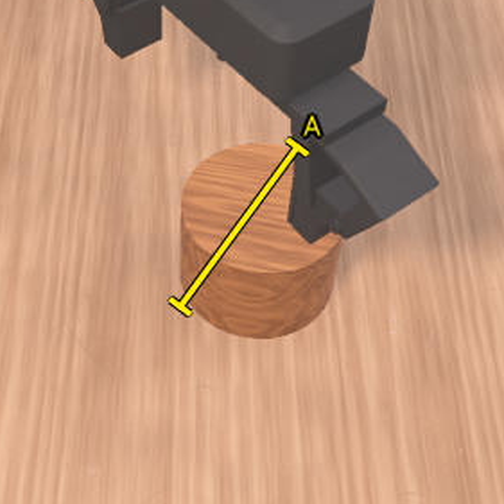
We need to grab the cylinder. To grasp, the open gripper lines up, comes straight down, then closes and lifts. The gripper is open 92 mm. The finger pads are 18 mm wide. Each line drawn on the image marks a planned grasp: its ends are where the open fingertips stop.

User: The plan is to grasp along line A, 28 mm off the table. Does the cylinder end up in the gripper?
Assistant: Yes.
